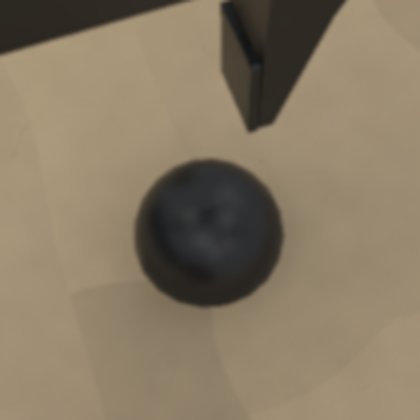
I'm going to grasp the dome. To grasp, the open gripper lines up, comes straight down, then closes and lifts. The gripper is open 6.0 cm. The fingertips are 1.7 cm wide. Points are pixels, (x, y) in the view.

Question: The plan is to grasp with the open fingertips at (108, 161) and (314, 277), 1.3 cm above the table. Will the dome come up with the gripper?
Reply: No.
